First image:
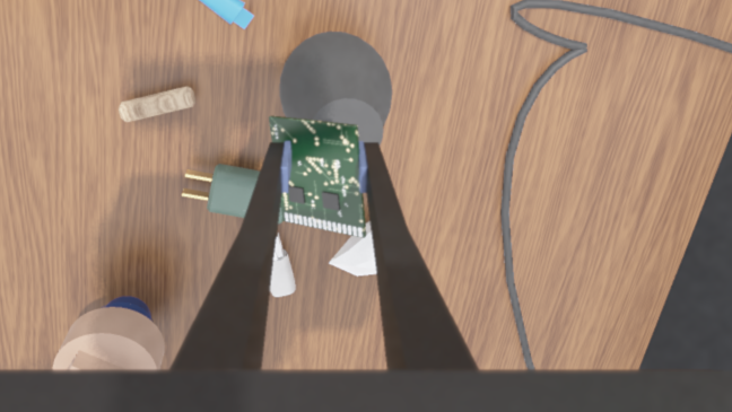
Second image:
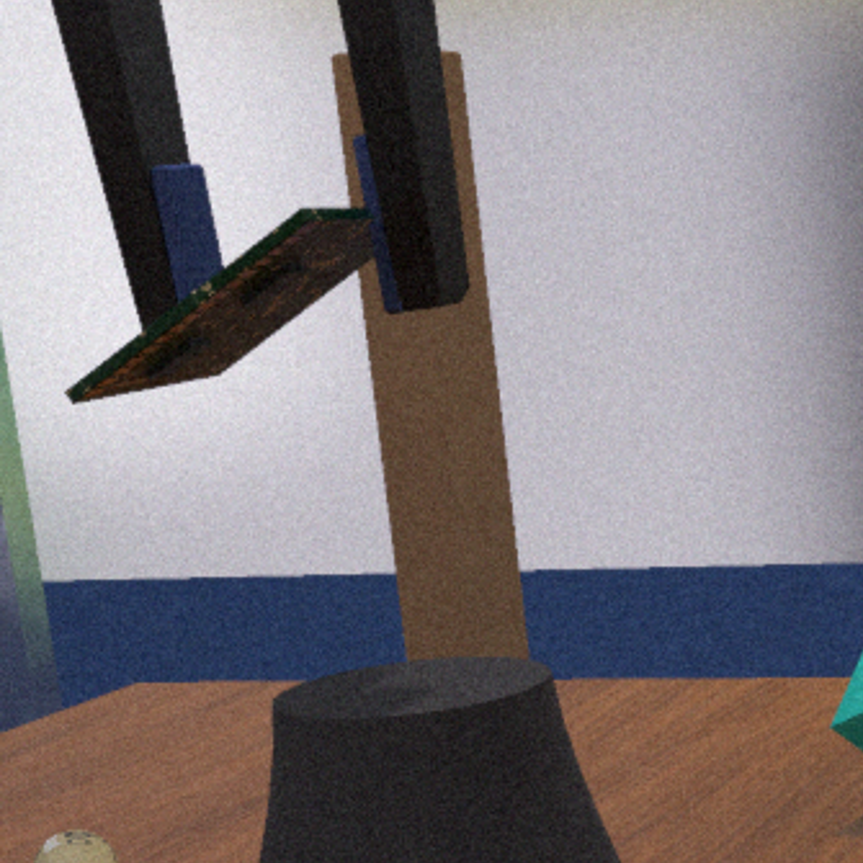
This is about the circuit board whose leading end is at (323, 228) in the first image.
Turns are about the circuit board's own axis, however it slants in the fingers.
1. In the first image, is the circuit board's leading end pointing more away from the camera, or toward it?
Away

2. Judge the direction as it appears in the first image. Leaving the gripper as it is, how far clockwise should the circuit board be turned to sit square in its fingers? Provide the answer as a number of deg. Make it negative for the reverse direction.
-28

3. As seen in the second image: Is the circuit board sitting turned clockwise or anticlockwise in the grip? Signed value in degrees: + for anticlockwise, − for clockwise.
+28

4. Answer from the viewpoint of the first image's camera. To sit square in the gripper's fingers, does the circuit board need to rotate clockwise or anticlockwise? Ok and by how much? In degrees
Anticlockwise, 28°

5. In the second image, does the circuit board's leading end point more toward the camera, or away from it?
Toward
